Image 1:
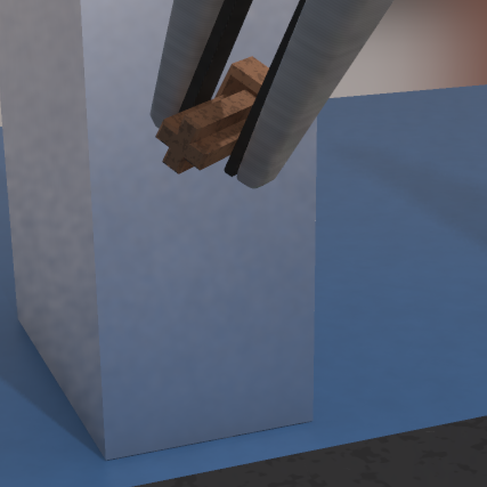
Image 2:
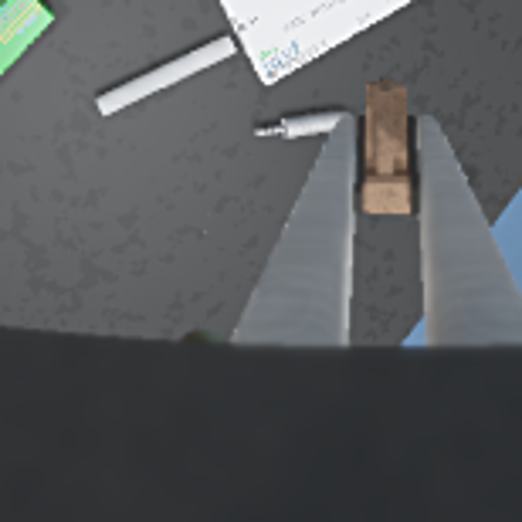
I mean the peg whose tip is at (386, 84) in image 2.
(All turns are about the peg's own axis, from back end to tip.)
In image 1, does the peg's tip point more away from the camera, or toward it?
Toward

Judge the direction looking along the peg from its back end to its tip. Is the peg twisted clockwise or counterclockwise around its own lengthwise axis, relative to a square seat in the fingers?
Counterclockwise

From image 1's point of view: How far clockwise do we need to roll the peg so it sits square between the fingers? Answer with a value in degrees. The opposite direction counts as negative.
-4
